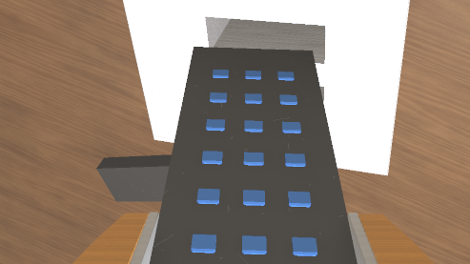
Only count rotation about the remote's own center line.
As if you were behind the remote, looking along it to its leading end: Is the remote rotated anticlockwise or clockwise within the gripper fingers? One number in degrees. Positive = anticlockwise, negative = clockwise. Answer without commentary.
-2
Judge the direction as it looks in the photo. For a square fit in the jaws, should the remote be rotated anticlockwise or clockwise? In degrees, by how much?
2 degrees anticlockwise
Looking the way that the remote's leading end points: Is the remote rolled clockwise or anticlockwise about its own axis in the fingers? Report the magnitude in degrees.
2 degrees clockwise
